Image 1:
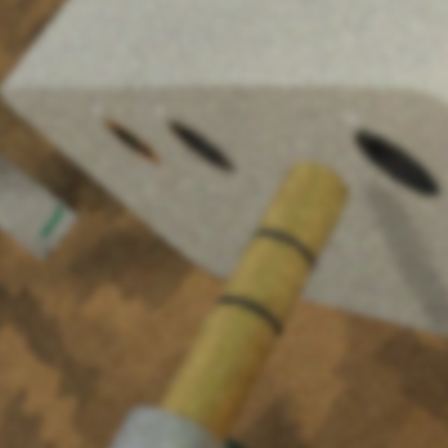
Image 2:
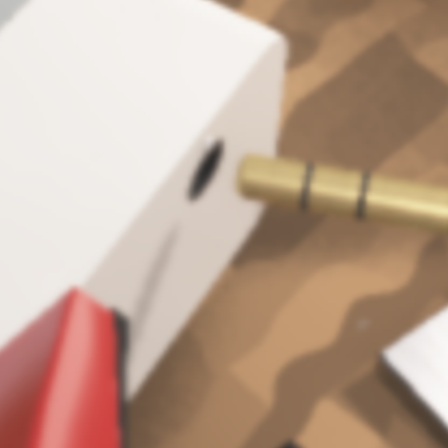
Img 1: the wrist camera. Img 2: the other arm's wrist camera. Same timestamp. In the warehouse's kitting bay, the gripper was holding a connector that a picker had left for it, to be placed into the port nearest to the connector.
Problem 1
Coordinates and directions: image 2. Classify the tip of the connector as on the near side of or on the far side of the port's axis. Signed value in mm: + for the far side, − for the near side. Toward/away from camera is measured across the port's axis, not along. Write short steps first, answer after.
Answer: Image 2: tip at (237, 174), port at (206, 170)
Image 1: tip at (322, 177), port at (396, 164)
Let g be the gap along the axis, d the offset away from image 2's camera, and s the offset downward in image 2
s ≈ -1.5 mm
In image 2 it looks 4.1 mm out along the axis: 0.96 g + 0.28 d = 4.1
In image 1 it looks -4.8 mm across the axis (right is positive): 1.0 d + 0.1 s = -4.8
Solving: g = 5.6 mm, d = -4.6 mm
Answer: -4.6
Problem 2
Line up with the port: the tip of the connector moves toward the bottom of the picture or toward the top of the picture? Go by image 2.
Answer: Down
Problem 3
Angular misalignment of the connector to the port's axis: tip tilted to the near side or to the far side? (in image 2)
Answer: Near side
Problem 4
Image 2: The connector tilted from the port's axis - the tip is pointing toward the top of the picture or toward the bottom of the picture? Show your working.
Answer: Tip at (237, 174)
20 mm back along its center line: (385, 200)
If it were straight, that would be at (369, 241)
The difference has a component of 43.9 px toward the top of the picture
At about 7.52 px/mm, that's 43.9 / 7.52 = 5.8 mm
Its rear end leans asin(5.8 / 20) = 17° that way, so its tip points toward the bottom of the picture
Answer: Down
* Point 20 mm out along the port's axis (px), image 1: (274, 334)
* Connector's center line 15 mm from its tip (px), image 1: (256, 304)
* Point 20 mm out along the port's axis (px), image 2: (333, 235)
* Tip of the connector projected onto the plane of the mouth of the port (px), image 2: (202, 156)
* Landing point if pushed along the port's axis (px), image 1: (356, 131)
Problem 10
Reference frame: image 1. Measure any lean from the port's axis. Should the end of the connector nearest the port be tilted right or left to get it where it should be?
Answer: right
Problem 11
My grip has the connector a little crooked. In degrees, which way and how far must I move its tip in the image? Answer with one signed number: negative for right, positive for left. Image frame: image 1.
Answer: -7°
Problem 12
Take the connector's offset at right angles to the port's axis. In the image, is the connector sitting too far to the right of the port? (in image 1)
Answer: No
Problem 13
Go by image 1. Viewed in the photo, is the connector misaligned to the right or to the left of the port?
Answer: Left
